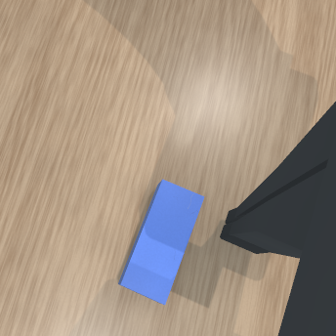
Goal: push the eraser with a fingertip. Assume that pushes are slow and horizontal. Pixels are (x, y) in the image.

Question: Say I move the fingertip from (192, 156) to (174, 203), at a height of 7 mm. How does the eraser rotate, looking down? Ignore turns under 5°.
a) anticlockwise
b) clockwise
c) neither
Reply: c
